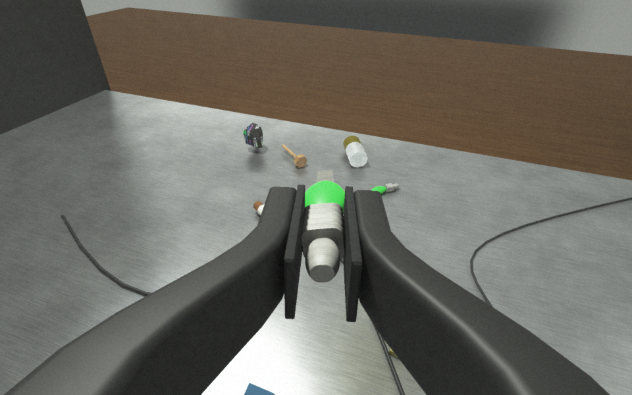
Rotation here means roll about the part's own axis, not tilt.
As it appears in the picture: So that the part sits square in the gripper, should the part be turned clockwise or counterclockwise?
Clockwise

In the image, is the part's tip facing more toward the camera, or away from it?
Away

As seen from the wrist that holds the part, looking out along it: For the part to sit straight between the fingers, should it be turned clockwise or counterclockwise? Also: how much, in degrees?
Clockwise, 8.3°
